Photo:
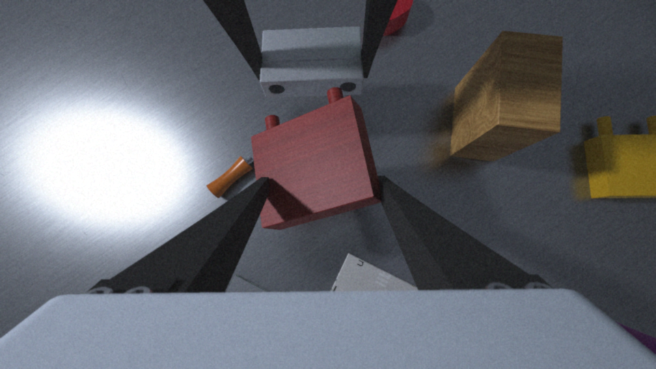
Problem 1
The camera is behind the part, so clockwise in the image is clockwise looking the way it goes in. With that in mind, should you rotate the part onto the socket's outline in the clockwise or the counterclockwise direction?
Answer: Rotate it in the clockwise direction.
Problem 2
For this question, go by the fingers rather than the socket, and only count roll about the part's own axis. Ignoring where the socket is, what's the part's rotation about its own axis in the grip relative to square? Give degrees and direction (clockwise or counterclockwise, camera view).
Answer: 26° counterclockwise
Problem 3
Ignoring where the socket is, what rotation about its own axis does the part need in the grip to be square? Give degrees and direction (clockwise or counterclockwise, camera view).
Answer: 26° clockwise
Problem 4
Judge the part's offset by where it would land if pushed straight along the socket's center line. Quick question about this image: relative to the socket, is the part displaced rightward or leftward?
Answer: It's displaced leftward.
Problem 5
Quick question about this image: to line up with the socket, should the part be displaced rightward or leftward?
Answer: It should be displaced rightward.
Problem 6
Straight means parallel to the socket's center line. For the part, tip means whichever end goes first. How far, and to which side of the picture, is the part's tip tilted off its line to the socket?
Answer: 10° to the left
